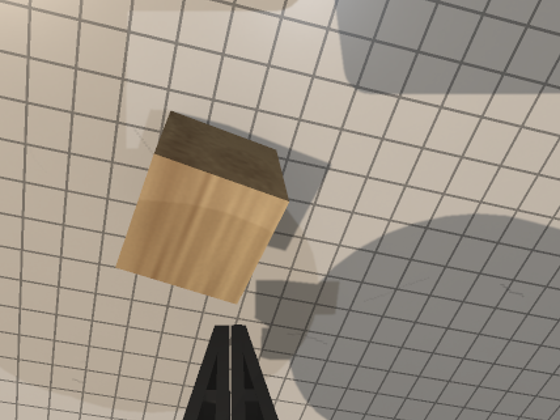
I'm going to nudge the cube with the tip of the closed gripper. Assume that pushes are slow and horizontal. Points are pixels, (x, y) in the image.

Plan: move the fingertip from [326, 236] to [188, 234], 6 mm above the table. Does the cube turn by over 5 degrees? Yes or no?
Yes

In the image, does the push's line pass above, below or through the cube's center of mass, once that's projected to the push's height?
Below it

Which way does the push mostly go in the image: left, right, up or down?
left
